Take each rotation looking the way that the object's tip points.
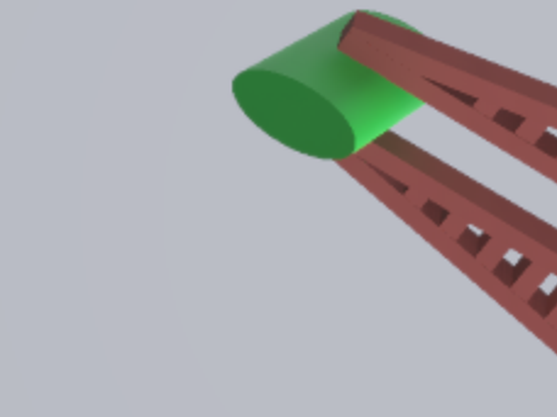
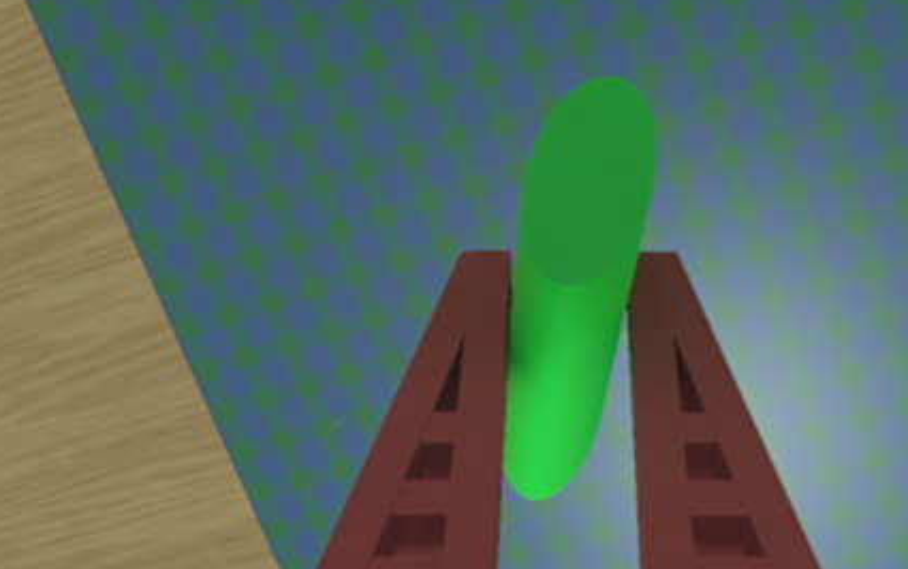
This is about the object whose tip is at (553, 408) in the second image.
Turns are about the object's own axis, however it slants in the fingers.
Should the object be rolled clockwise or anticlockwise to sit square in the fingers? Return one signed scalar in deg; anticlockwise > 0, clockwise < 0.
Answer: 13
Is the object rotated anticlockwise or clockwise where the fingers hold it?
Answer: Clockwise
